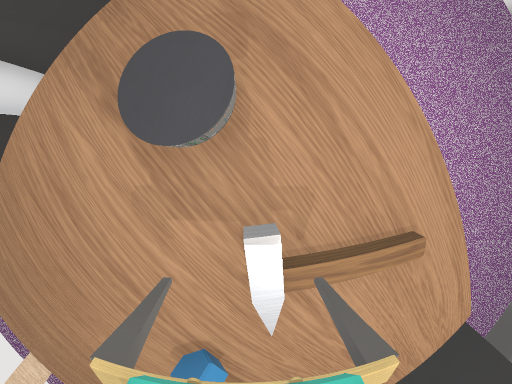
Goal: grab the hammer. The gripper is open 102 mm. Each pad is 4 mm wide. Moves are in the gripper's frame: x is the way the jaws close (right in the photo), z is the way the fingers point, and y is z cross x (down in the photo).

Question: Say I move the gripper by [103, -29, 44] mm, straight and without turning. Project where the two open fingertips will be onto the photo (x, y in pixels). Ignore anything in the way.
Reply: [303, 222] and [396, 218]

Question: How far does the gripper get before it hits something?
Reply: About 59 mm
